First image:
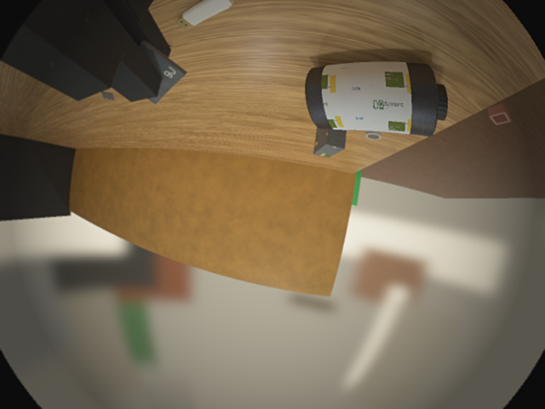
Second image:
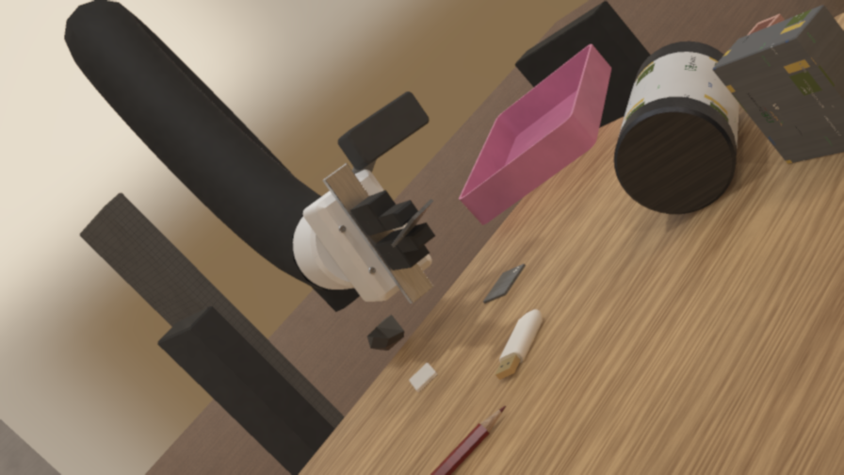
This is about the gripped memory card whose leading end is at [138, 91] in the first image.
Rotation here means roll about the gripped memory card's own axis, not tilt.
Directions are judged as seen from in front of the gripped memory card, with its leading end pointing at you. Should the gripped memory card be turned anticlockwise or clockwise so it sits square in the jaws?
Clockwise
